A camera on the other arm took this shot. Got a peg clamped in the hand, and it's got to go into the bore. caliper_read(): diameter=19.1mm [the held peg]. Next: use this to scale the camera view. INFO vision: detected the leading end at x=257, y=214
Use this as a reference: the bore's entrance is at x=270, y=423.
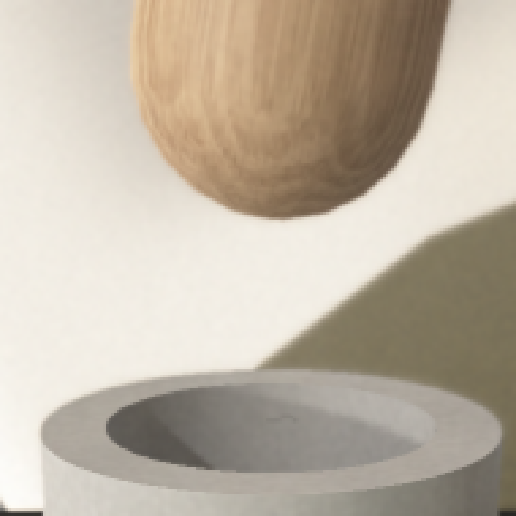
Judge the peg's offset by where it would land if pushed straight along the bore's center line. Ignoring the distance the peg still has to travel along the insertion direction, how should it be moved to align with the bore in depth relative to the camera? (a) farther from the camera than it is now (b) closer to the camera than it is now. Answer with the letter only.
b

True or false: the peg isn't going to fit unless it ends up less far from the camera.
True

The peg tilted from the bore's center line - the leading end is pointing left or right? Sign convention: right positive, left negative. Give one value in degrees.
-10

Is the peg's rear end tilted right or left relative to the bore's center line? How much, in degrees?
10° right

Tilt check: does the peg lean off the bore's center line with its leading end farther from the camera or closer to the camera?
Closer

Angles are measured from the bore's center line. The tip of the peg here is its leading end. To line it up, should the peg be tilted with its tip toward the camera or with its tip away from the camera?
Tilt it 3° with its tip away from the camera.

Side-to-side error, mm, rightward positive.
-0.9 mm

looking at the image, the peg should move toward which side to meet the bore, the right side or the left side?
the right side

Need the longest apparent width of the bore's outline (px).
331

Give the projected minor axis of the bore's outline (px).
90

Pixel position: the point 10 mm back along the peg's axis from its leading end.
x=285, y=50

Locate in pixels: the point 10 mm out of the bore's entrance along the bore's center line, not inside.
x=270, y=272

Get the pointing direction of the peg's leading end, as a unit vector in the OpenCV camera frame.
[-0.17, 0.92, 0.35]

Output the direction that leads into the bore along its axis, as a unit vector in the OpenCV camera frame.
[0.00, 0.91, 0.40]

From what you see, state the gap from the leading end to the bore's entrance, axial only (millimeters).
13.4

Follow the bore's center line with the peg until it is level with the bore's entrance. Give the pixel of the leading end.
x=258, y=418

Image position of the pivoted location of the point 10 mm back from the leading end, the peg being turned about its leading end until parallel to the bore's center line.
x=256, y=47

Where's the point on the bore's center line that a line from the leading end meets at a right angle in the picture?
x=270, y=217
